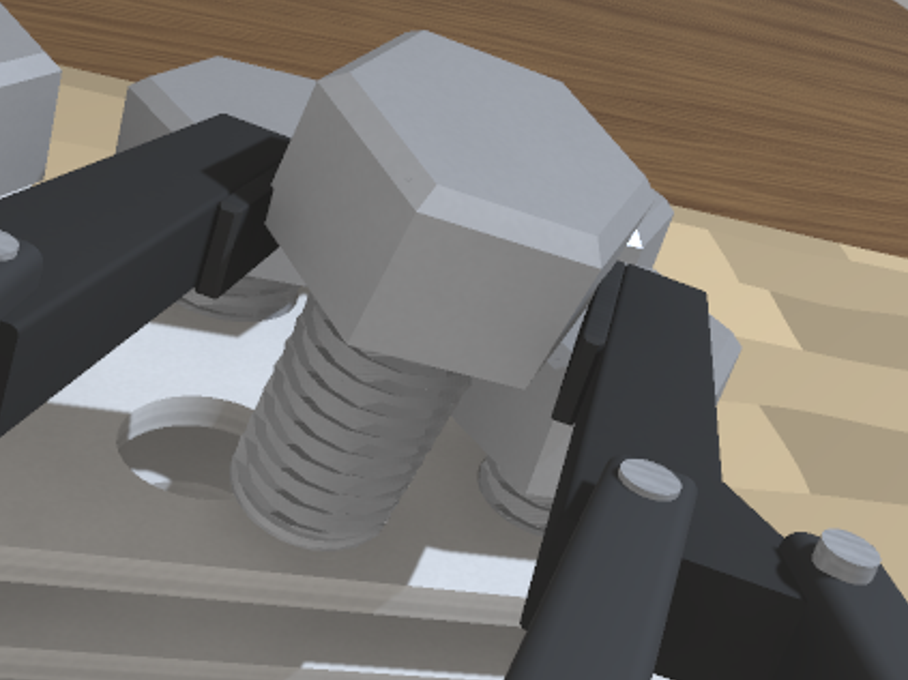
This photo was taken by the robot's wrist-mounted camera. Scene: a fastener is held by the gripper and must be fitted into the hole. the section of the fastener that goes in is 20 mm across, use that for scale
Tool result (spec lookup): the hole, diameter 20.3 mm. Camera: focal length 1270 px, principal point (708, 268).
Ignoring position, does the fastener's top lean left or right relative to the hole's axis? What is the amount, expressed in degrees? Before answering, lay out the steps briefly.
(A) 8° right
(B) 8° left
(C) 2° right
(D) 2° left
Leading end at (311, 487)
50 mm back along its center line: (487, 163)
If it were straight, that would be at (422, 106)
The difference has a component of 72.0 px right
At about 10.15 px/mm, that's 72.0 / 10.15 = 7.1 mm
Its top leans asin(7.1 / 50) = 8° that way, so its leading end points left
So: A
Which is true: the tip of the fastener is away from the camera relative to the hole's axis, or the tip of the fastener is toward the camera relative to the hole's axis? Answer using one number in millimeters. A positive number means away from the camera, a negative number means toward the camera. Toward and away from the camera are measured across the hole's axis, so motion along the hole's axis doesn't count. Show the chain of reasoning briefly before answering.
Leading end at (311, 487), hole at (207, 445)
Gap along the axis ≈ 3.4 mm
Pushed straight in, it lands at (304, 509)
Its miss has a component of 44.2 px toward the camera
Scale that way ≈ 5.25 px/mm
Offset = 44.2 / 5.25 = 8.4 mm
So: -8.4
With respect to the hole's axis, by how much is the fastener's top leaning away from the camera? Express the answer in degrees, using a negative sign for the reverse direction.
-9
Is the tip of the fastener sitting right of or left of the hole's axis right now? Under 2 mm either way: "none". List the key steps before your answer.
Leading end at (311, 487), hole at (207, 445)
Gap along the axis ≈ 3.4 mm
Pushed straight in, it lands at (304, 509)
Its miss has a component of 111.2 px right
Scale that way ≈ 8.71 px/mm
Offset = 111.2 / 8.71 = 12.8 mm
So: right
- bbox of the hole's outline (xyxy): [116, 396, 291, 499]
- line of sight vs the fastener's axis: 44°
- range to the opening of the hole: 16.8 cm
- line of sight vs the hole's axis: 53°
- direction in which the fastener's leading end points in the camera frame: [-0.50, 0.72, 0.48]
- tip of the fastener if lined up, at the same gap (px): (212, 423)
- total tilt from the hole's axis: 12°
